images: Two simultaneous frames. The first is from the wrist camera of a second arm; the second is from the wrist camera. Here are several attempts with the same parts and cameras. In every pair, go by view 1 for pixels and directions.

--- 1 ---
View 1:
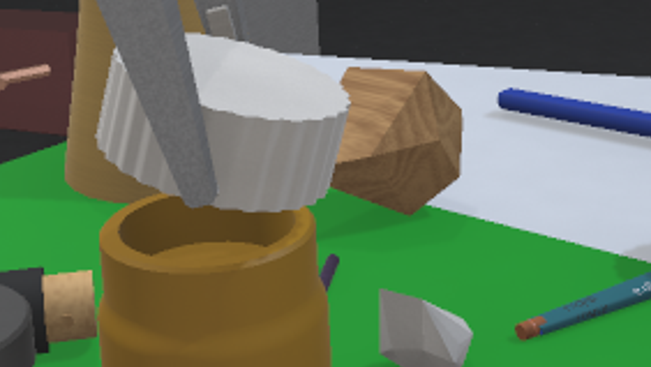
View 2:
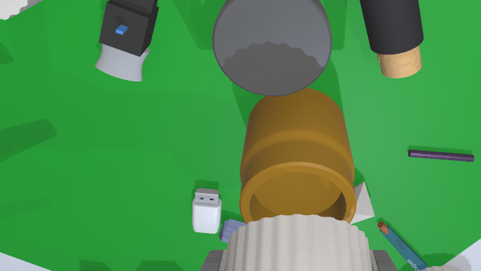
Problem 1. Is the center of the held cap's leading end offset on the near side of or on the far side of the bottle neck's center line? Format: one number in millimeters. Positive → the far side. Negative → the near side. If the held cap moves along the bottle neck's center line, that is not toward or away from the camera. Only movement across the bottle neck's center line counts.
-0.7

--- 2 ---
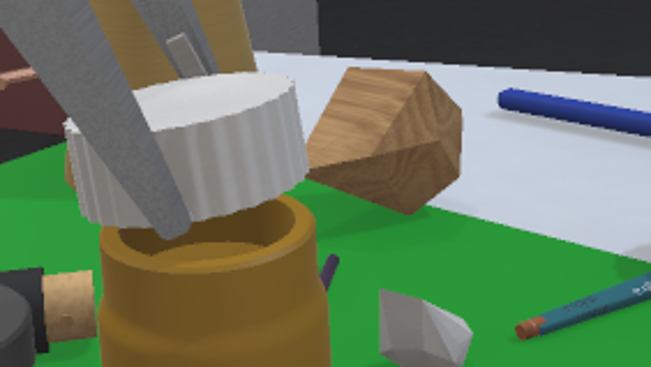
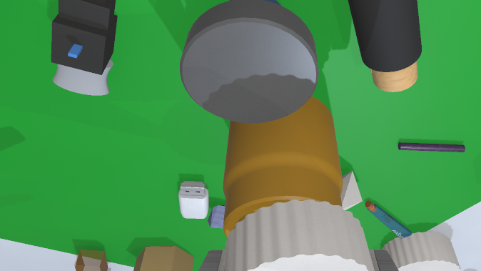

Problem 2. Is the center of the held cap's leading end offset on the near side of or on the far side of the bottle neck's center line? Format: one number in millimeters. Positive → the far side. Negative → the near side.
4.9

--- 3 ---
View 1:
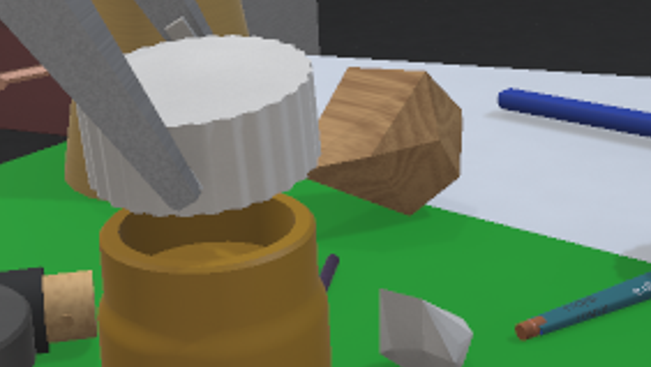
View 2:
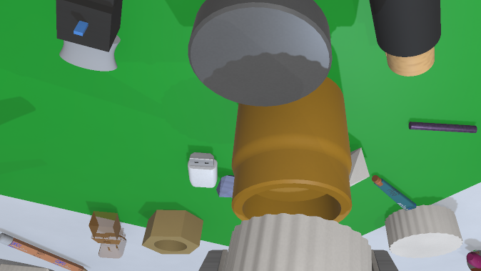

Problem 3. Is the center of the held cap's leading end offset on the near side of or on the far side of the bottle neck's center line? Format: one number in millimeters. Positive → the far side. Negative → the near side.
3.4

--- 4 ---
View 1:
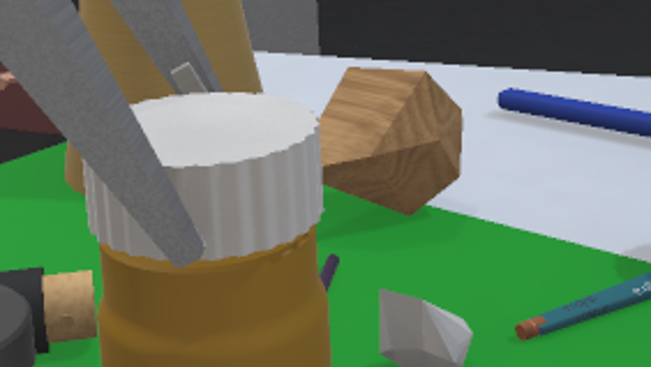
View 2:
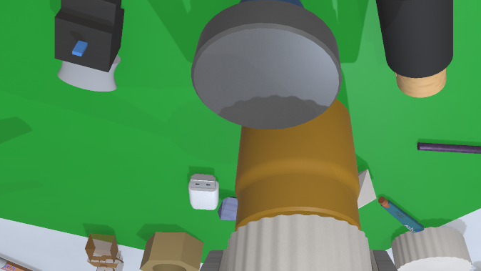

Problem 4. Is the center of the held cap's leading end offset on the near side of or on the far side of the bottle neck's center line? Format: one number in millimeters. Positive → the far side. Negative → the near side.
0.0

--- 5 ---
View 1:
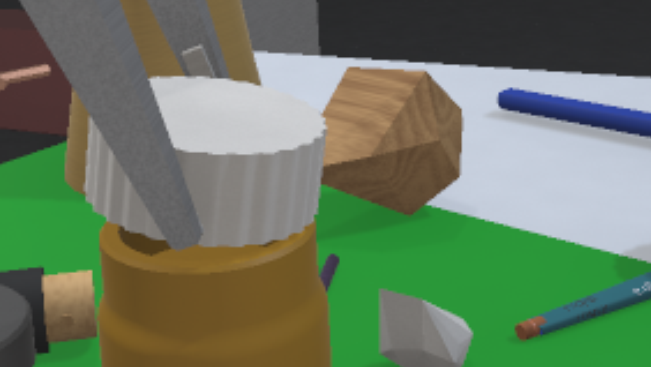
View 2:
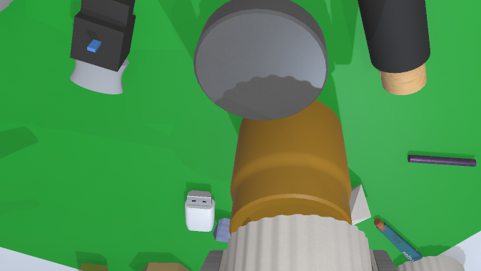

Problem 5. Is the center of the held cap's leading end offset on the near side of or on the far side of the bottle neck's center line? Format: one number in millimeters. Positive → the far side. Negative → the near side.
3.0

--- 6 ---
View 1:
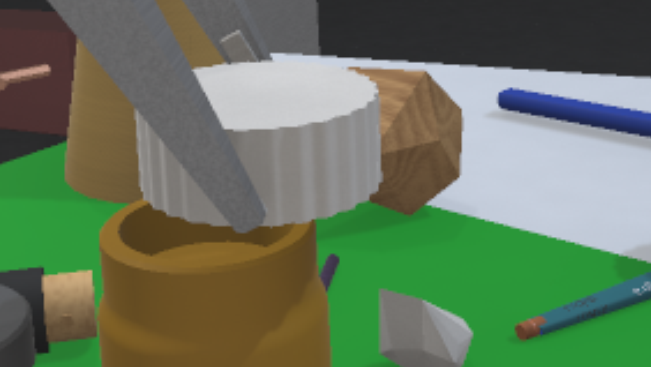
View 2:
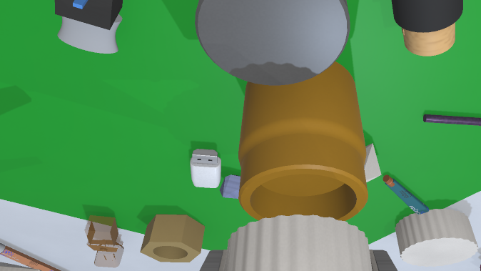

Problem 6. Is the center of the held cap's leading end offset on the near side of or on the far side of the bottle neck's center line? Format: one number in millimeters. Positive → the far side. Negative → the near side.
-4.5
